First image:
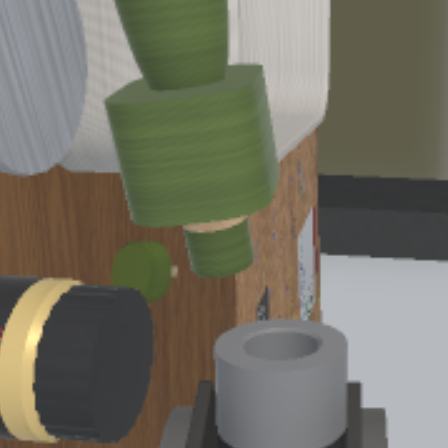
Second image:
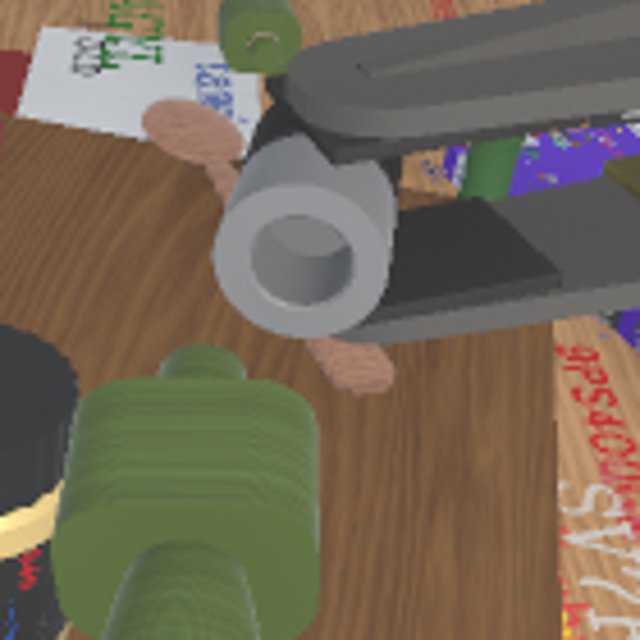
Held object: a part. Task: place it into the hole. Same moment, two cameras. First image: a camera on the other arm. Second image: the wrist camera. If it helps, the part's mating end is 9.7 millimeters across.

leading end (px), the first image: (223, 265)
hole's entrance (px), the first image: (281, 342)
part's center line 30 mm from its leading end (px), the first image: (186, 71)
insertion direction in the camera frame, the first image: [-0.01, 0.97, 0.24]
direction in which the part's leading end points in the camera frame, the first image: [0.11, 0.93, 0.36]
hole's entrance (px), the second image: (300, 264)
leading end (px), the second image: (203, 376)
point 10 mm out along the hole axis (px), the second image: (288, 312)
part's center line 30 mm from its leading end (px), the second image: (185, 593)
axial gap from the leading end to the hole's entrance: 8.8 mm
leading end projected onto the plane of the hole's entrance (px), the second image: (217, 332)
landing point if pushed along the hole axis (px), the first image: (225, 318)

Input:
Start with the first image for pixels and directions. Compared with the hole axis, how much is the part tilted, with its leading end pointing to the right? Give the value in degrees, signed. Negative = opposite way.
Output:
+8

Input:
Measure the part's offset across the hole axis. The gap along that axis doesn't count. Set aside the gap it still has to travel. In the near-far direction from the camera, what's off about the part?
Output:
It's too far from the camera.

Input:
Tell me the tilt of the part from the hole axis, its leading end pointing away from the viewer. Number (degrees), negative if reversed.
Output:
+6

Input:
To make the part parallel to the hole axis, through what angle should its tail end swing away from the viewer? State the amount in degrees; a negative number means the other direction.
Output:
+6
